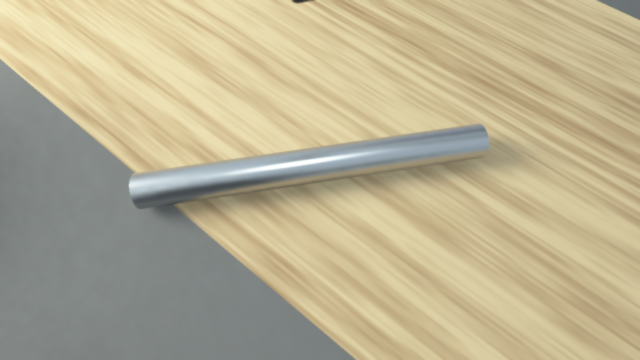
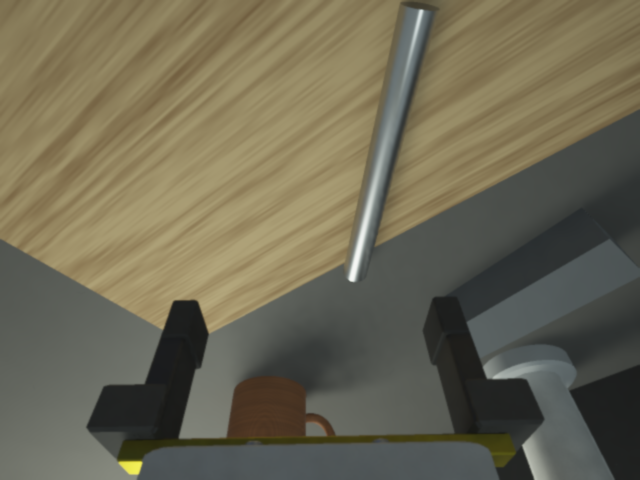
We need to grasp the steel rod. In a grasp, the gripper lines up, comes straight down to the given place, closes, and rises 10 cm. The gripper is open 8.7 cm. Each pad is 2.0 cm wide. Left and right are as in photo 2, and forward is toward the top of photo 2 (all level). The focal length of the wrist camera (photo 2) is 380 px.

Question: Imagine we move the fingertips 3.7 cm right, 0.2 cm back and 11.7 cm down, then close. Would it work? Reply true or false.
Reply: true

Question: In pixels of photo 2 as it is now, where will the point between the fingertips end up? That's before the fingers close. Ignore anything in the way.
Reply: (374, 165)

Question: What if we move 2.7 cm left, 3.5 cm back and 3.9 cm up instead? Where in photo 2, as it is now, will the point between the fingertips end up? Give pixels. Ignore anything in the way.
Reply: (246, 458)

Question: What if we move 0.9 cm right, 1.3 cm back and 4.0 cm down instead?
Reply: (334, 265)
